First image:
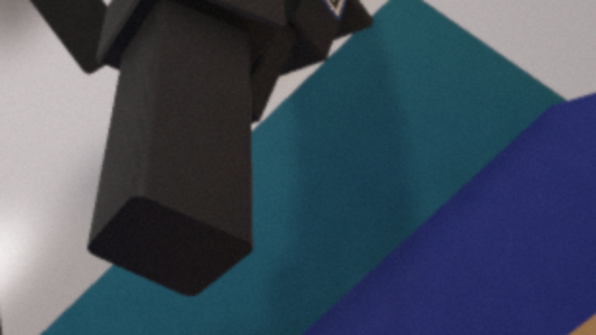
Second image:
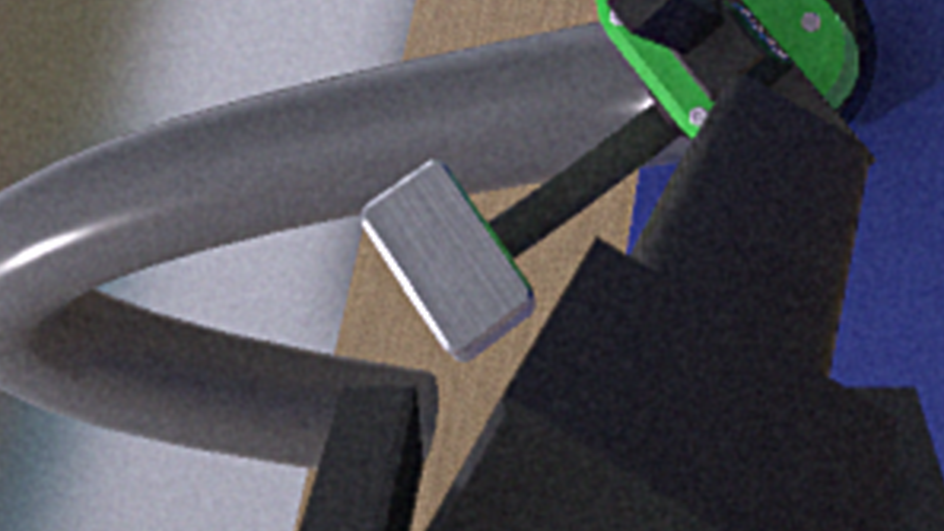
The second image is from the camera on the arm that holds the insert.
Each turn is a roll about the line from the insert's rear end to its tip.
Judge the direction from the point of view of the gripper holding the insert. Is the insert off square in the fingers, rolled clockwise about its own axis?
Yes

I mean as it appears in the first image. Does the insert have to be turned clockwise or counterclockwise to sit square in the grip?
Clockwise

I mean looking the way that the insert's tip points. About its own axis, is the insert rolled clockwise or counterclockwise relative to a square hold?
Clockwise

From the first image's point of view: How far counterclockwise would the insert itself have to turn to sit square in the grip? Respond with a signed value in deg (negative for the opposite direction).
-26
